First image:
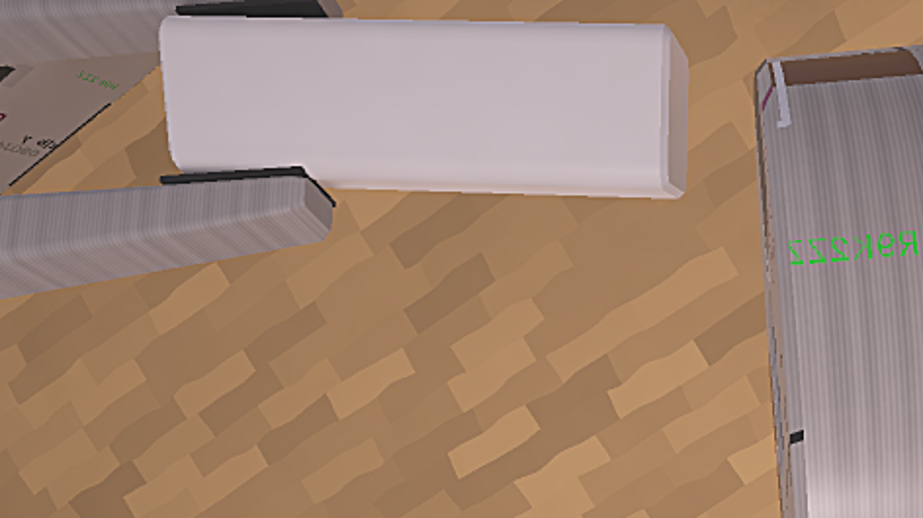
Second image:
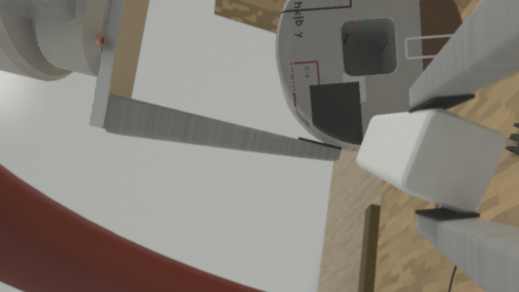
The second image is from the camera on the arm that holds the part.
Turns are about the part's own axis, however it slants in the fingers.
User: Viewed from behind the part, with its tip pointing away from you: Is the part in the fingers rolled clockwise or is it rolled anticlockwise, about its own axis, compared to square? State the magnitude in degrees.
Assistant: Clockwise, 24.8°

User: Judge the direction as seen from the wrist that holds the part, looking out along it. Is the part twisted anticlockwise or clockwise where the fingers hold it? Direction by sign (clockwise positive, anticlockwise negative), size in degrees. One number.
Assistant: 24.8
